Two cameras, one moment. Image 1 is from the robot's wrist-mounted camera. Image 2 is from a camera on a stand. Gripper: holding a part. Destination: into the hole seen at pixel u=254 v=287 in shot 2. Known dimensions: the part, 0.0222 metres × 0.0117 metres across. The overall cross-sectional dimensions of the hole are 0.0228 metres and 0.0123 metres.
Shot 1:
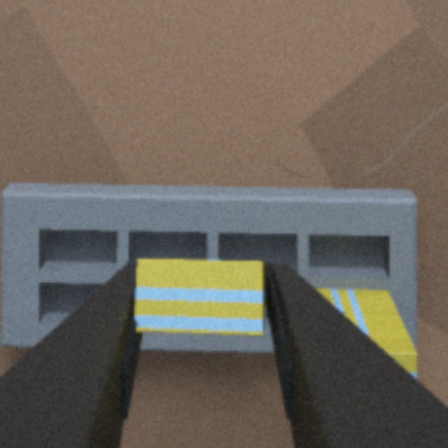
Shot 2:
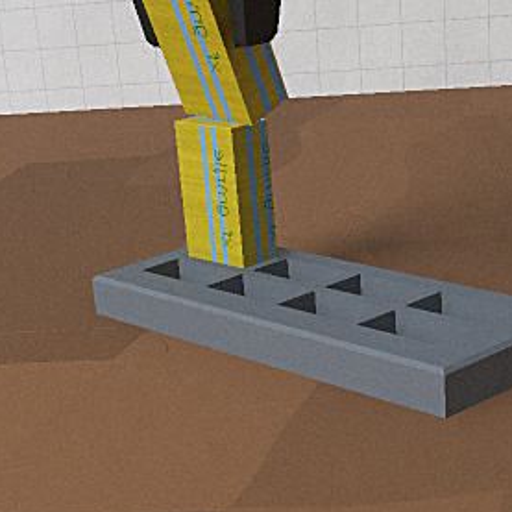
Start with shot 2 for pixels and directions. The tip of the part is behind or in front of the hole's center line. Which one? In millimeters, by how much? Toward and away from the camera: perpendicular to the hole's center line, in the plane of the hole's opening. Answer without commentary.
13.8 mm in front
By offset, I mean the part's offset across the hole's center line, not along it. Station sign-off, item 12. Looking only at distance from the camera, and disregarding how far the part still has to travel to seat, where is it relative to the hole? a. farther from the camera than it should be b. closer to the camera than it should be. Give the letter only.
b
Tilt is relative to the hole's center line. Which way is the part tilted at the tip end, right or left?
Right
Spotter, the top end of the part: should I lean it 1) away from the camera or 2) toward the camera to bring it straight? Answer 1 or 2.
1
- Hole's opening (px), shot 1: [257, 254]
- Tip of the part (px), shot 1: [217, 288]
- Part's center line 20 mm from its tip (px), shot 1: [210, 291]
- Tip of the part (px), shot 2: [236, 106]
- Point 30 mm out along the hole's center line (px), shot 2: [243, 164]
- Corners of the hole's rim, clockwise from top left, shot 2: [205, 286], [242, 273], [305, 288], [267, 302]
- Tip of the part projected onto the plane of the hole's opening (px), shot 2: [254, 304]
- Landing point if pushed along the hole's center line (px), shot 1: [222, 221]
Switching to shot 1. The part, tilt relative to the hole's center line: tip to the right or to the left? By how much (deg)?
3° right
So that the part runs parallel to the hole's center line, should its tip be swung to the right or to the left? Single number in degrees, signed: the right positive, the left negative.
-3
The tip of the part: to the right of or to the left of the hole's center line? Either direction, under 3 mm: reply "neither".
Left
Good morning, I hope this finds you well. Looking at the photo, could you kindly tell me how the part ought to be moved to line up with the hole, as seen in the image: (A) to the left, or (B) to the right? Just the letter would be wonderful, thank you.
B
